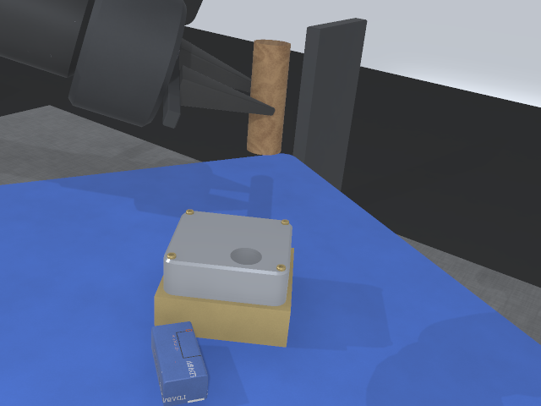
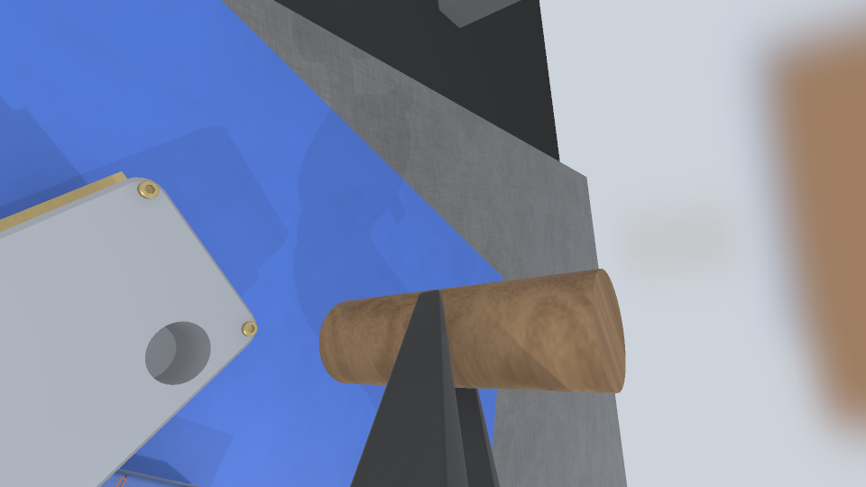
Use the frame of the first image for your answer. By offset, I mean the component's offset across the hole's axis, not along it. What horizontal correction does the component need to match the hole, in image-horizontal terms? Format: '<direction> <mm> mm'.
left 5.4 mm

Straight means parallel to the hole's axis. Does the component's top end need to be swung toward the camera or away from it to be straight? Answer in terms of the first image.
The top end needs to be swung toward the camera.

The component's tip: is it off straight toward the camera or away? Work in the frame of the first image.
Toward, by 3°.
